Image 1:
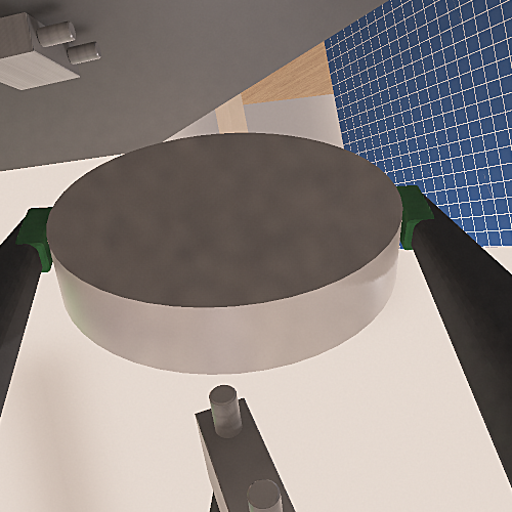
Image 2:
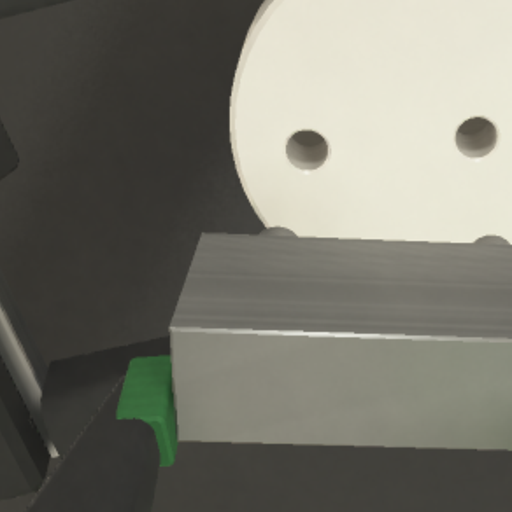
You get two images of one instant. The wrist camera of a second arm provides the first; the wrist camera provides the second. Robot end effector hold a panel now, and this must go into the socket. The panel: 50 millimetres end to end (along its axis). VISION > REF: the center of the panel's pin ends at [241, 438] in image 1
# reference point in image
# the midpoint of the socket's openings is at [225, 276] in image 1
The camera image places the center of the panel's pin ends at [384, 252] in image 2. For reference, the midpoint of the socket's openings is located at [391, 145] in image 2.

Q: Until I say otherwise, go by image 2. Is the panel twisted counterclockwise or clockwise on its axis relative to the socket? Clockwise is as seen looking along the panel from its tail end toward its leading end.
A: Clockwise
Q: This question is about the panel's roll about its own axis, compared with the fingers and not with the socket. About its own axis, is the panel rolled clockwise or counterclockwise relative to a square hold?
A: Clockwise
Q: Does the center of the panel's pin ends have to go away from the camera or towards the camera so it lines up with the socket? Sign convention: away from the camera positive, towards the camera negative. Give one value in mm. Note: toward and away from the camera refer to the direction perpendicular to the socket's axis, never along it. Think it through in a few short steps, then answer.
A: Image 2: leading end at [384, 252], socket at [391, 145]
Image 1: leading end at [241, 438], socket at [225, 276]
Let g be the gap along the axis, d the offset away from image 2's camera, and s the offset to the right in image 2
s ≈ -3.3 mm
In image 2 it looks 17.9 mm out along the axis: 0.35 g + 0.94 d + 0.02 s = 17.9
In image 1 it looks 45.5 mm out along the axis: 0.82 g + 0.06 d - 0.57 s = 45.5
Solving: g = 53.2 mm, d = -0.7 mm
Final answer: +0.7
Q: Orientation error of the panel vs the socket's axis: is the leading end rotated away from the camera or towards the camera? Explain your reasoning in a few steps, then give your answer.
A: If it were straight, the panel would be seen about 26° from end-on
It's seen about 22° from end-on
Its tail end leans 26 - 22 = 4° towards the camera, so its leading end points away from the camera
Final answer: Away
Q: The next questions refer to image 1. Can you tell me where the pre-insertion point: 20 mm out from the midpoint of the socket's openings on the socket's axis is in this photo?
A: [230, 340]
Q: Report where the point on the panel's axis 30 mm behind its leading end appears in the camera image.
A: [252, 504]
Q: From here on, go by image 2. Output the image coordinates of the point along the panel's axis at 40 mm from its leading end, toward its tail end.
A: [391, 360]
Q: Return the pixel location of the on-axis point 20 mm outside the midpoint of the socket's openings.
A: [395, 180]
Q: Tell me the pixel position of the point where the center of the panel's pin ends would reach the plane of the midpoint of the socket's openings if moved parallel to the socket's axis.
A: [376, 144]
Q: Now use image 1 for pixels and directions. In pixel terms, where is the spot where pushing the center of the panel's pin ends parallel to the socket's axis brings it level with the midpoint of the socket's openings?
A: [229, 283]
